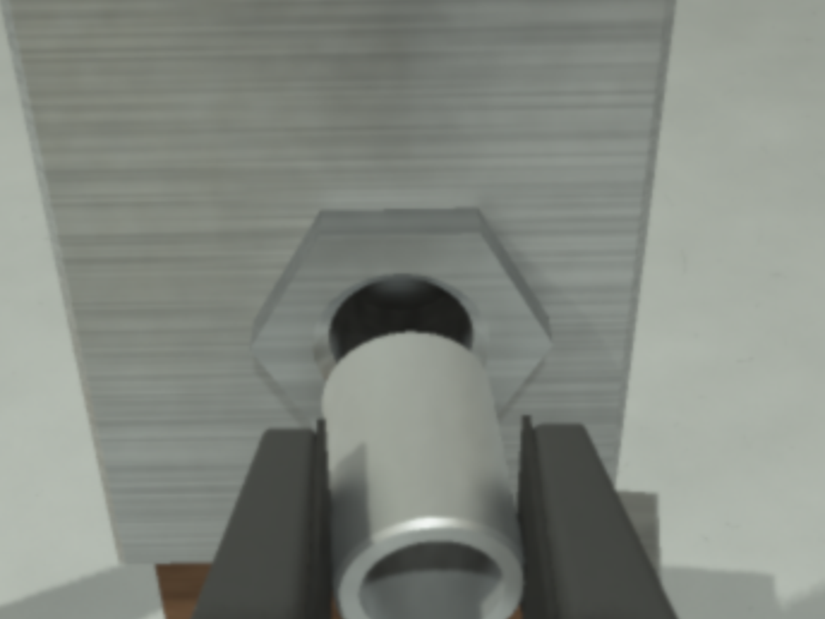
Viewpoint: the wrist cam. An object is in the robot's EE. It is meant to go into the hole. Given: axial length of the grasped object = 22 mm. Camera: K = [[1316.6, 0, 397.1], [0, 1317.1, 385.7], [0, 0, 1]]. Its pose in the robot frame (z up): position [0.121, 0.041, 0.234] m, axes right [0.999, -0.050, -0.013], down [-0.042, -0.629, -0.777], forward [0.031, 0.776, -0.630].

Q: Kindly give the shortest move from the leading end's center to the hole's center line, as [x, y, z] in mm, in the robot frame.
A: [-0.3, 0.0, -13.1]
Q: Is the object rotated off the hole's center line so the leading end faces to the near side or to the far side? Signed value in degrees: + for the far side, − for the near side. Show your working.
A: If it were straight, the object would be seen about 40° from end-on
It's seen about 41° from end-on
Its rear end leans 41 - 40 = 1° to the far side, so its leading end points to the near side
=> -1
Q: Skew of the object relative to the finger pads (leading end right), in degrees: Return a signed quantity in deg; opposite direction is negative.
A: -4
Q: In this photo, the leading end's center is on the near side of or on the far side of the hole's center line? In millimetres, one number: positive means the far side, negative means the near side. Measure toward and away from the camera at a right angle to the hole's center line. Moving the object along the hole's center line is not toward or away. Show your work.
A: Leading end at [406, 399], hole at [401, 347]
Gap along the axis ≈ 24.5 mm
Pushed straight in, it lands at [402, 243]
Its miss has a component of 103.7 px to the near side
Scale that way ≈ 7.94 px/mm
Offset = 103.7 / 7.94 = 13.1 mm
=> -13.1
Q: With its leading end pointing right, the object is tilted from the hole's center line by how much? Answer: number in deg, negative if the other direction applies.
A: -4
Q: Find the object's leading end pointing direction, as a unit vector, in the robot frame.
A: [-0.03, 1.00, 0.02]
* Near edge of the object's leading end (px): [405, 333]
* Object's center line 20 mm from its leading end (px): [429, 574]
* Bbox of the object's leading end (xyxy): [323, 332, 489, 460]
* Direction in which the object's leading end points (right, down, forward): [-0.08, -0.64, 0.76]
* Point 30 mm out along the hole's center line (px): [405, 552]
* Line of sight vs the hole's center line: 37°
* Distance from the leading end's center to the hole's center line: 13.1 mm
